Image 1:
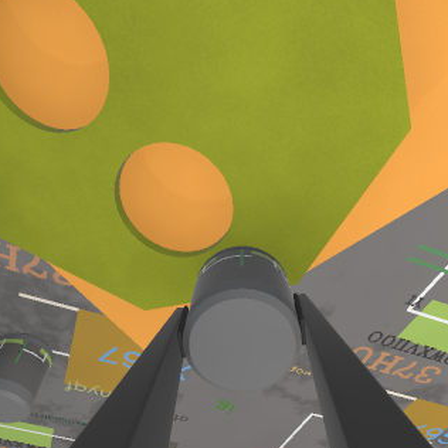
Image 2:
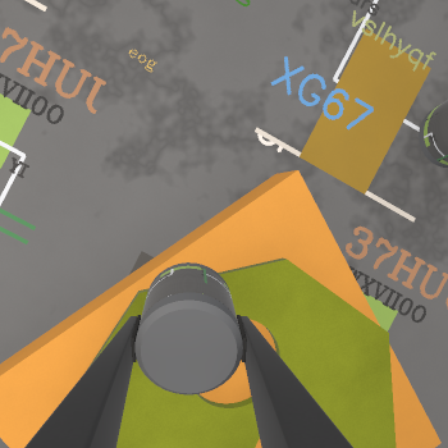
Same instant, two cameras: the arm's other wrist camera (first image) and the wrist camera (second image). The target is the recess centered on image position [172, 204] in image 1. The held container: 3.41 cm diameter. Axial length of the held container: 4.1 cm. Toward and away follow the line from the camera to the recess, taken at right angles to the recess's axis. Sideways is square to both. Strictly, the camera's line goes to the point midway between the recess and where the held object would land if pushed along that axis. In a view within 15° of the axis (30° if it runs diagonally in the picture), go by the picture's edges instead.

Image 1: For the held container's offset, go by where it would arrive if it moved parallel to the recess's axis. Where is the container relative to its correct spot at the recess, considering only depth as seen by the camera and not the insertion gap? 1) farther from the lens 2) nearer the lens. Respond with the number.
1
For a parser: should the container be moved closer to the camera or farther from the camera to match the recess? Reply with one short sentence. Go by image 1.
It should be moved closer to the camera.
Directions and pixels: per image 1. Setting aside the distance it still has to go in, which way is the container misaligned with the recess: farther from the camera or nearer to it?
Farther
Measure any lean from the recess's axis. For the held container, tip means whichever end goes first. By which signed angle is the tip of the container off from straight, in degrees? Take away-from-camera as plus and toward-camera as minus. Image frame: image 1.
+14°
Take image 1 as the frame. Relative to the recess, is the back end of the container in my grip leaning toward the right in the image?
Yes
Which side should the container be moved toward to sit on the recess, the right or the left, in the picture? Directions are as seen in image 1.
left
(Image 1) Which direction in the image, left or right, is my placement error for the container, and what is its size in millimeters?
Right, 35.7 mm
